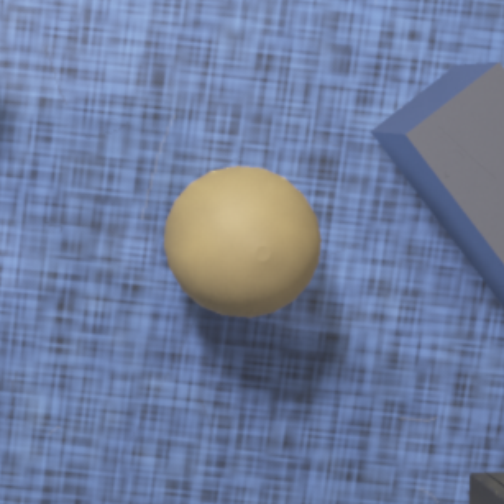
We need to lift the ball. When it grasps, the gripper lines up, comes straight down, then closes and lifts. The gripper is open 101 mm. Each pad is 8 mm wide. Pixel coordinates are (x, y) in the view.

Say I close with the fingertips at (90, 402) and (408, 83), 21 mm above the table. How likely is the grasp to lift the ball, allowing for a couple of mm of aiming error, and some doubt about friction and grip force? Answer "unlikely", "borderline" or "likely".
borderline
